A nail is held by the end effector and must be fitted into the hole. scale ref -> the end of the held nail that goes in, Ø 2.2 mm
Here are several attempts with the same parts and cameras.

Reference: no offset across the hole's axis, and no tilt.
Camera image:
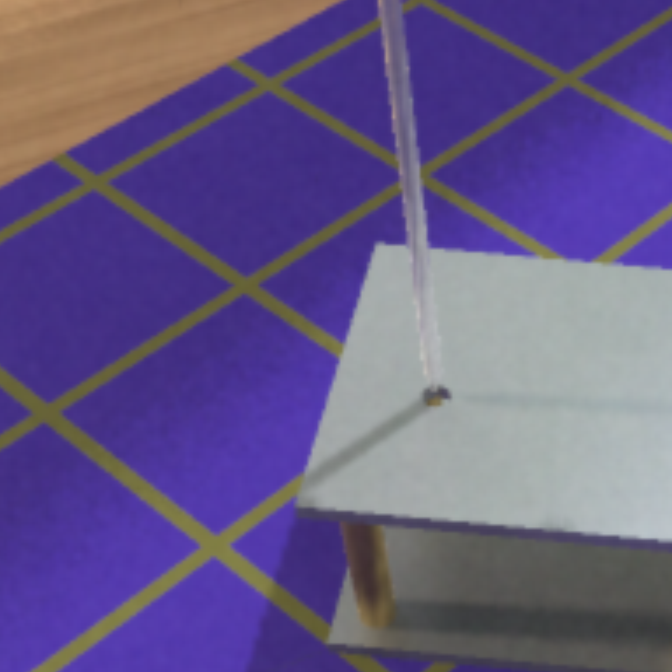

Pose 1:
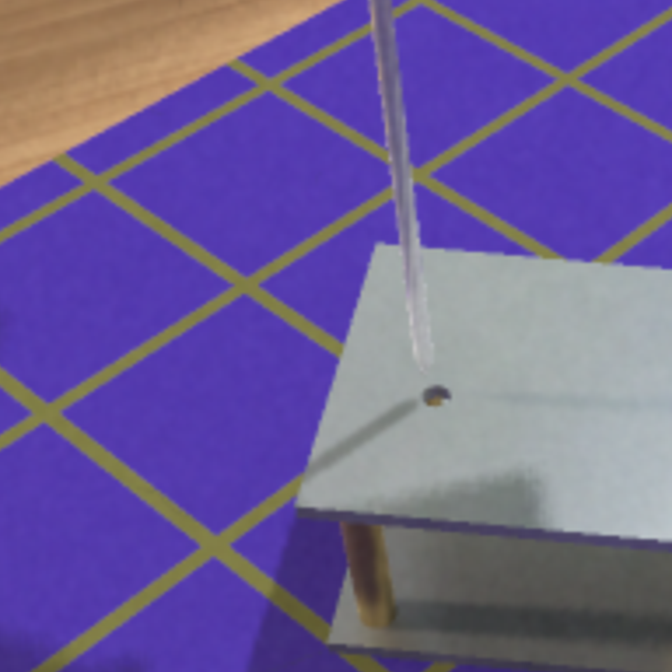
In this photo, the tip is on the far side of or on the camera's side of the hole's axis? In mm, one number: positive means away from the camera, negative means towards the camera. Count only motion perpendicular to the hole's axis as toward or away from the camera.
1
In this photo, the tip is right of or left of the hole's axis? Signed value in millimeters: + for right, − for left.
-1
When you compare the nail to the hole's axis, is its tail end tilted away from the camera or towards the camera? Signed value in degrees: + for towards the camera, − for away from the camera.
0
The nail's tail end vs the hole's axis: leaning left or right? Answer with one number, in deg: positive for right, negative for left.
0
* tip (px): (426, 375)
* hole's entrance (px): (436, 396)

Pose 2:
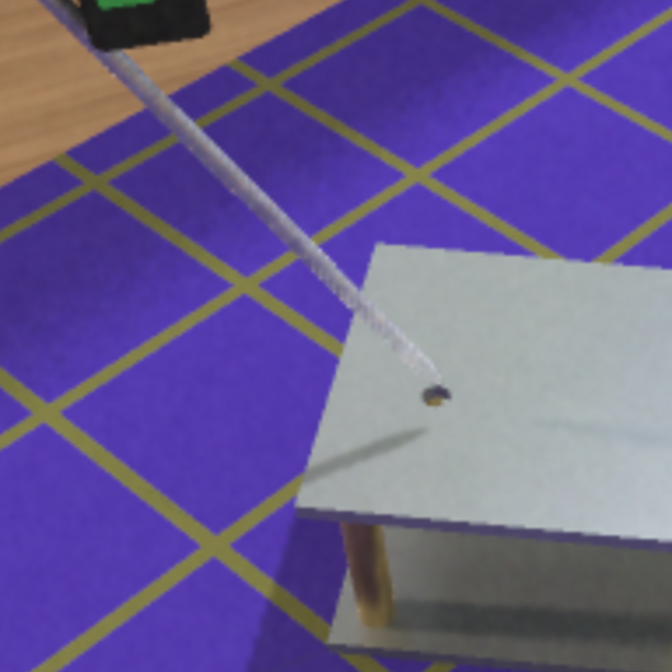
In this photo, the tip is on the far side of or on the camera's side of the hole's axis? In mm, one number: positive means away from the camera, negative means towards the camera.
-4
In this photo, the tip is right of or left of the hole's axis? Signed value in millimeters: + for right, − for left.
1
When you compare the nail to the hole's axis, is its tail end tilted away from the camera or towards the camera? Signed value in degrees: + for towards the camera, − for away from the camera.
3
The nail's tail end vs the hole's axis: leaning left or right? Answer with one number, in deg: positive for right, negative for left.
-29
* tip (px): (441, 385)
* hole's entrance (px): (436, 396)
